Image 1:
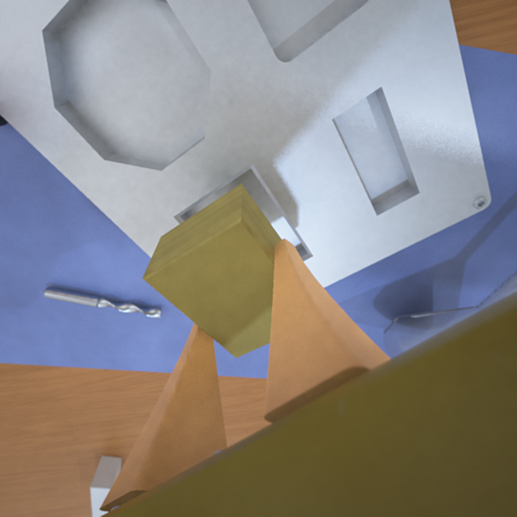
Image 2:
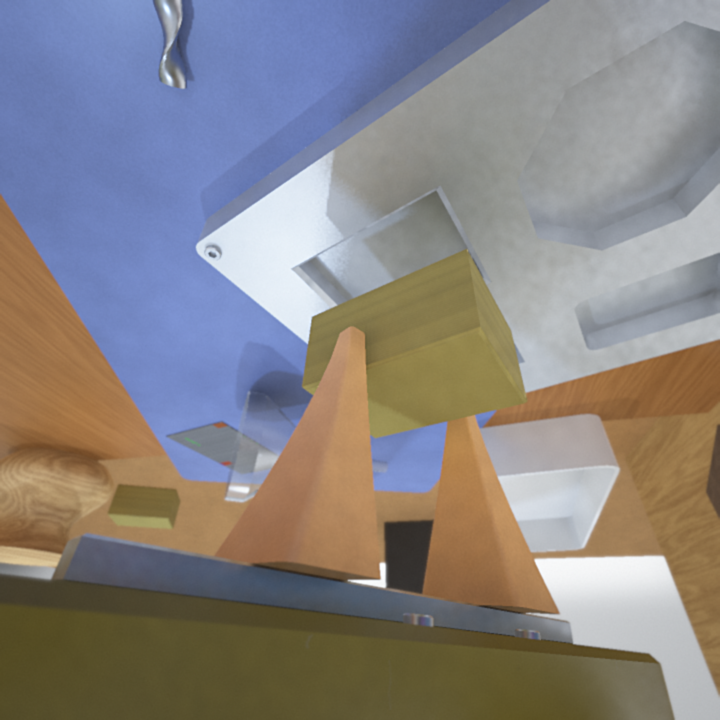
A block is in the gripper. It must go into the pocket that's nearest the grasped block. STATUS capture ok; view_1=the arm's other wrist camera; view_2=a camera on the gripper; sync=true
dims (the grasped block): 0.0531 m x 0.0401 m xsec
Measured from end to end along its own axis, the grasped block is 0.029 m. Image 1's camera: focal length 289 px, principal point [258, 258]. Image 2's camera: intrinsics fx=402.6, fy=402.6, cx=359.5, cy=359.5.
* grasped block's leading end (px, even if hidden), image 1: [238, 256]
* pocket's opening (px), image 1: [247, 237]
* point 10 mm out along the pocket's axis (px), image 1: [246, 247]
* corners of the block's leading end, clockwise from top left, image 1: [164, 235], [241, 185], [305, 274], [237, 308]
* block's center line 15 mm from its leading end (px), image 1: [238, 277]
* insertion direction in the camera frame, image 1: [-0.03, -0.55, 0.83]
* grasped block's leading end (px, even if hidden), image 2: [412, 321]
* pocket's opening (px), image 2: [392, 275]
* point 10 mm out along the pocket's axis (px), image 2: [393, 294]
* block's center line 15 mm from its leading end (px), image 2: [413, 358]
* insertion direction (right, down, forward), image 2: [0.01, -0.81, 0.59]
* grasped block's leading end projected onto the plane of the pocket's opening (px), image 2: [407, 269]
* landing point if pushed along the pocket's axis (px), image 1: [240, 228]

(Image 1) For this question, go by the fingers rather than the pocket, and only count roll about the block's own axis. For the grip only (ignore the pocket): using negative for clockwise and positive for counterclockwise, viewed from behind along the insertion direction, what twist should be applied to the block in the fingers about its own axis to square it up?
15°

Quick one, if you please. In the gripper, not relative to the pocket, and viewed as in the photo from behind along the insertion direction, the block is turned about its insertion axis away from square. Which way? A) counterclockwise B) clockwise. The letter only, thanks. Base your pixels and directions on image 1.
B

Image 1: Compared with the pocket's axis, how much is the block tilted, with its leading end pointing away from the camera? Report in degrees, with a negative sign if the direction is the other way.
-1

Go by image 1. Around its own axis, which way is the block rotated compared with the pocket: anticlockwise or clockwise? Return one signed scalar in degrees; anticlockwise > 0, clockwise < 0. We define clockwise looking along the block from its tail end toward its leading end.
0

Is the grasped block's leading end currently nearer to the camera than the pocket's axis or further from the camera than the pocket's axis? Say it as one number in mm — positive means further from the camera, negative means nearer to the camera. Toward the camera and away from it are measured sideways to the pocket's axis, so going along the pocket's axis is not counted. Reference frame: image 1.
-5

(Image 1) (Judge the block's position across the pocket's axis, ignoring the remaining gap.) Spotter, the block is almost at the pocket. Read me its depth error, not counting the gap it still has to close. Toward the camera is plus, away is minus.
+5 mm

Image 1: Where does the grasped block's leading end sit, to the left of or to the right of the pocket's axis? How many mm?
3 mm left

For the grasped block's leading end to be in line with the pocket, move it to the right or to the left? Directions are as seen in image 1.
right

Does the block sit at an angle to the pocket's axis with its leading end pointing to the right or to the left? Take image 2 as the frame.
right
